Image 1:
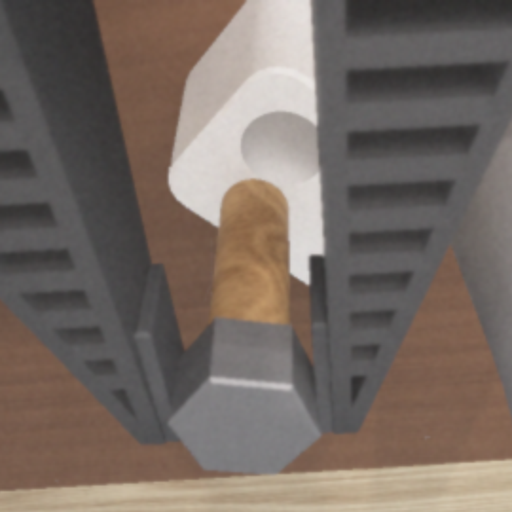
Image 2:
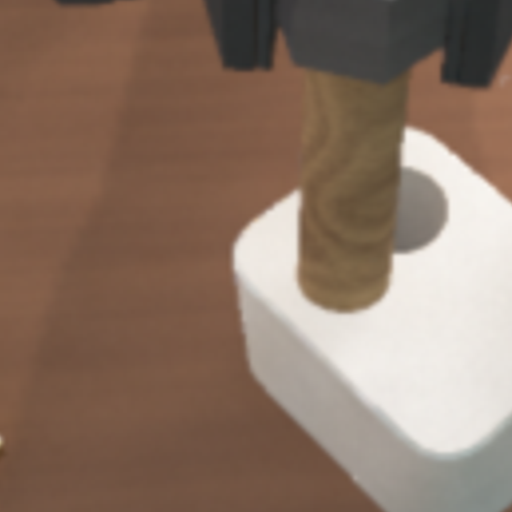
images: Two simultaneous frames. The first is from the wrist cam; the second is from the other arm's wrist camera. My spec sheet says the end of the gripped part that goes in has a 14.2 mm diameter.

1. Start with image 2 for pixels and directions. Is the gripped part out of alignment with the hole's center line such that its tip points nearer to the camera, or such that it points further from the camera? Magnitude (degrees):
nearer, 10 deg

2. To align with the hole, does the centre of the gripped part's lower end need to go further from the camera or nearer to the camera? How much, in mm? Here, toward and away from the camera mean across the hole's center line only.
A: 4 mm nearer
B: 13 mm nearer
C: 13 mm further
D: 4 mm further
C

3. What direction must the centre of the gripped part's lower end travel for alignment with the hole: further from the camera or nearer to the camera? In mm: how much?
further, 13 mm

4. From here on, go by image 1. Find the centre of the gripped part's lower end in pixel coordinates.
(255, 210)

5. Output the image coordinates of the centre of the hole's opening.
(283, 150)

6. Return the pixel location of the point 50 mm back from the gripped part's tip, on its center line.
(247, 373)

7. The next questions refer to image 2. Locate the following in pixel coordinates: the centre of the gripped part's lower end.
(343, 276)

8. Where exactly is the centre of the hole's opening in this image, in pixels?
(395, 209)

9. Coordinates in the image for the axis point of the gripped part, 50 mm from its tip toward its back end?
(360, 19)

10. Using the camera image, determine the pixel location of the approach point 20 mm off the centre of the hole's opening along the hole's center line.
(394, 132)

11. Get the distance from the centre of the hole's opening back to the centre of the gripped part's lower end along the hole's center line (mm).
1 mm

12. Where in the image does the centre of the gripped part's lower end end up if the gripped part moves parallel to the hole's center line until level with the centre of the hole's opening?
(344, 281)

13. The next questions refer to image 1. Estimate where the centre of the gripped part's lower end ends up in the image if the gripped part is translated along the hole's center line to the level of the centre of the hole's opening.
(255, 205)

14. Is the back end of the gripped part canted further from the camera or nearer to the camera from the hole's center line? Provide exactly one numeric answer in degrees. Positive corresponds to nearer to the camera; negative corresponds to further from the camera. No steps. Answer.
11

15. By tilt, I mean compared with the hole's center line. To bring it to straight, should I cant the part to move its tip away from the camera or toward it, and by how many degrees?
Tip toward the camera, 11°

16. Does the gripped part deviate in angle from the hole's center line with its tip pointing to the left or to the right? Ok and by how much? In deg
left, 2 deg

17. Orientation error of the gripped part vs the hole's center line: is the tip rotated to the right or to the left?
left
